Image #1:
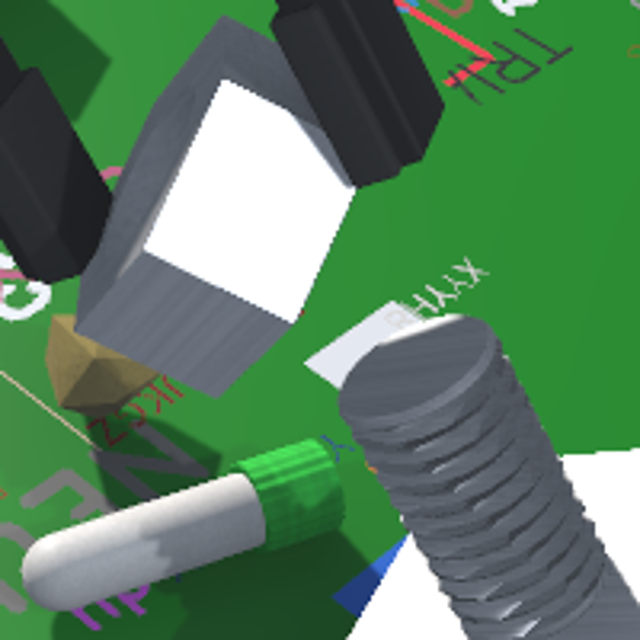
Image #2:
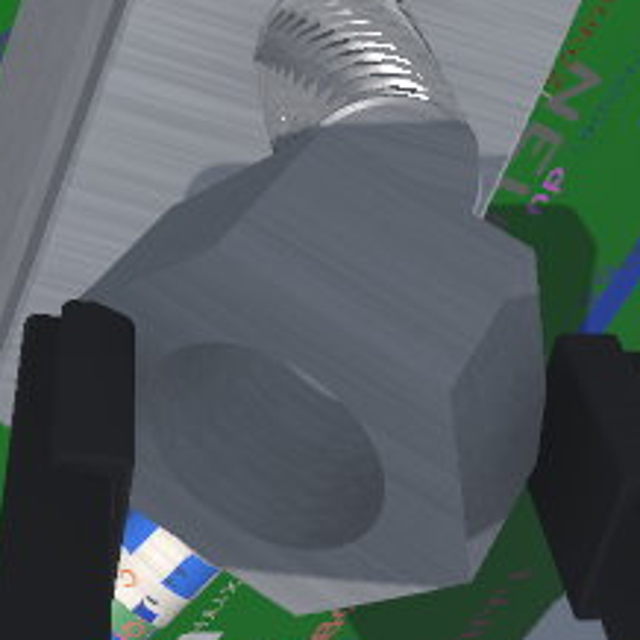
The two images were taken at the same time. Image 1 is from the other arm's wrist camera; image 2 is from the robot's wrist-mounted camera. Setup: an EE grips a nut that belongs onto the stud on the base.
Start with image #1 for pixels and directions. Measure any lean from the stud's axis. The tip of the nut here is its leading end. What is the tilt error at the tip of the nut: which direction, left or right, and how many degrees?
Right, 33.2°
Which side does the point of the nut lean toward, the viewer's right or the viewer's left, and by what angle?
The viewer's right, 33.2°
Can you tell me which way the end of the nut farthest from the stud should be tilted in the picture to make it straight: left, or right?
Right
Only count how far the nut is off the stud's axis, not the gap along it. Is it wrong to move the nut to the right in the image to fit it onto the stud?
No
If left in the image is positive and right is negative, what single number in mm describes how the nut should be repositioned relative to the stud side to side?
-6.4 mm
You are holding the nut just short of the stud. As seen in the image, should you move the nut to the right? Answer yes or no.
Yes
